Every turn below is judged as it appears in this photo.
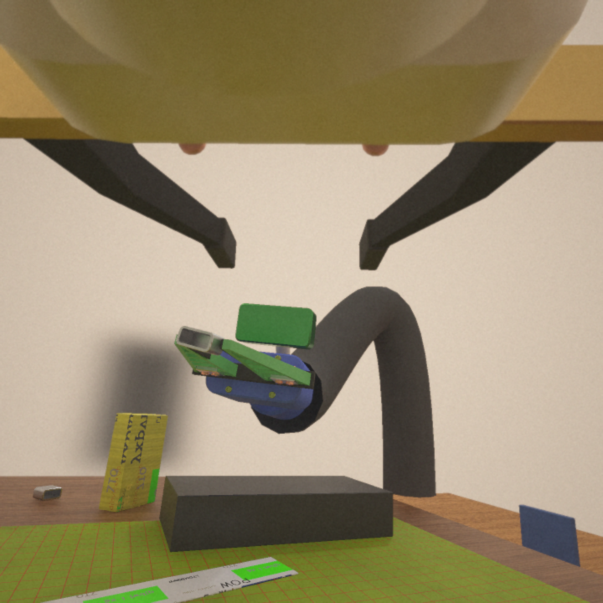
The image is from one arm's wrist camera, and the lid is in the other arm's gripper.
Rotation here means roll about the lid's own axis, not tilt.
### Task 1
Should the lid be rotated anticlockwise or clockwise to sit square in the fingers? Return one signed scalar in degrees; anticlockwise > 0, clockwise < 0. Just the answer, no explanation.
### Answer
9
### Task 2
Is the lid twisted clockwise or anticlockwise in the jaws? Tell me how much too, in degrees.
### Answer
9° clockwise
